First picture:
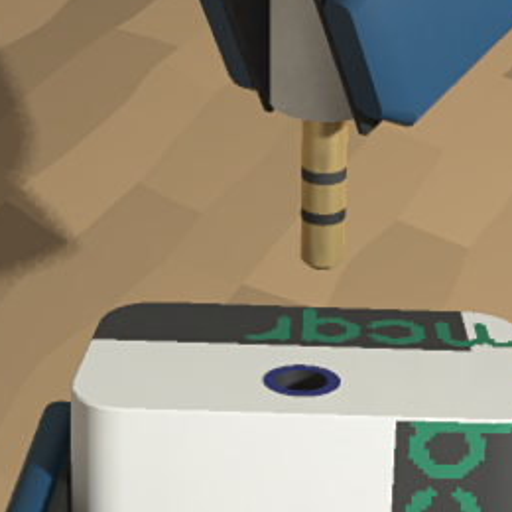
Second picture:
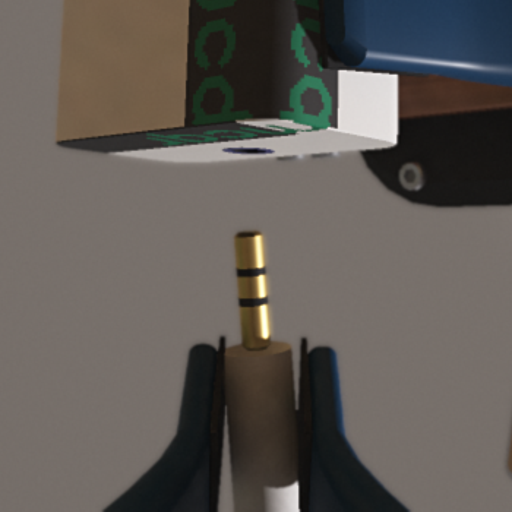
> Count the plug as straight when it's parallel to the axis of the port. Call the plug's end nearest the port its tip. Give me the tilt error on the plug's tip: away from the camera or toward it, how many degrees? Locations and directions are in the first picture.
Away from the camera, 10°
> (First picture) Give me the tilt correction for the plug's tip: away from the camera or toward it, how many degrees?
Toward the camera, 10°
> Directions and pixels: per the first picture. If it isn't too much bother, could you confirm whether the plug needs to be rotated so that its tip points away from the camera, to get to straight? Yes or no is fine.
No
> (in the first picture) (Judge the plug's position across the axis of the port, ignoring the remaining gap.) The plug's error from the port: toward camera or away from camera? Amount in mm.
Away from camera, 1.0 mm.
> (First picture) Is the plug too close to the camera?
No.
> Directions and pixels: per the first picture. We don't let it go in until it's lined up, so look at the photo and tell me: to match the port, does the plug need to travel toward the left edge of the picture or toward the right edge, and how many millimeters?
Toward the left edge, 1.3 mm
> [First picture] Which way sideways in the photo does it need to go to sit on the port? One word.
left
